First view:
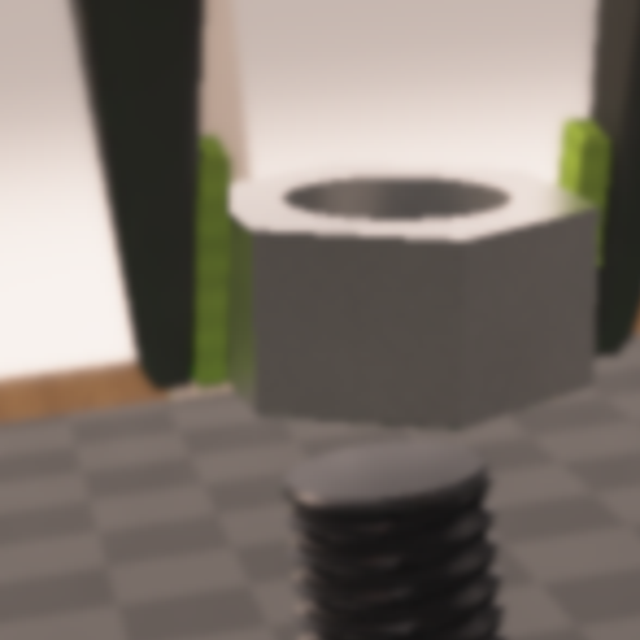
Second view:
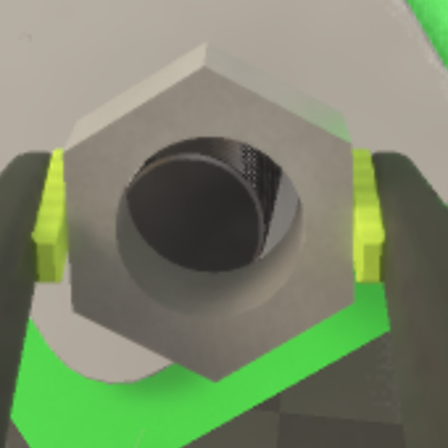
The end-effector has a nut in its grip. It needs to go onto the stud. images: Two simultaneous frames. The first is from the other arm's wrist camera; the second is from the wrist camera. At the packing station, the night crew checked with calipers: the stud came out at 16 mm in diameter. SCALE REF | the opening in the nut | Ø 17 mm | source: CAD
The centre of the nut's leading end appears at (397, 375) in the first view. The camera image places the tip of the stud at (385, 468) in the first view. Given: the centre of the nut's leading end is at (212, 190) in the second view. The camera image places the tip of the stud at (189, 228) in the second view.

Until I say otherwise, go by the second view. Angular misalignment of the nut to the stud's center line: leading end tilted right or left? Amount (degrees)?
4 degrees left

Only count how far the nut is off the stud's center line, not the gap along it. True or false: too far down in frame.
False

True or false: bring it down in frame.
True

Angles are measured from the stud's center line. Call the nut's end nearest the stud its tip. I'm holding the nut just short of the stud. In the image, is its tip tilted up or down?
Up

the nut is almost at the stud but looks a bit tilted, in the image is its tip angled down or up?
its tip is angled up.
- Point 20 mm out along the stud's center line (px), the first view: (358, 198)
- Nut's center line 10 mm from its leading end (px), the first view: (397, 245)
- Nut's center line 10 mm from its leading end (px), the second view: (210, 218)
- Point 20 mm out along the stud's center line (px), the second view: (165, 276)
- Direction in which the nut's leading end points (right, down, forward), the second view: [0.00, -0.27, 0.96]
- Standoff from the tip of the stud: 0.55 cm
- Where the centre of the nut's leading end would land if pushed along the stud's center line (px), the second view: (217, 179)
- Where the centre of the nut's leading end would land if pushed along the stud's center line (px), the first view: (403, 446)

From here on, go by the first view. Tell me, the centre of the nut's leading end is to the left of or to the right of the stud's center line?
Right

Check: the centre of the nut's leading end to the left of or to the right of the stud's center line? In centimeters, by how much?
0.15 cm right
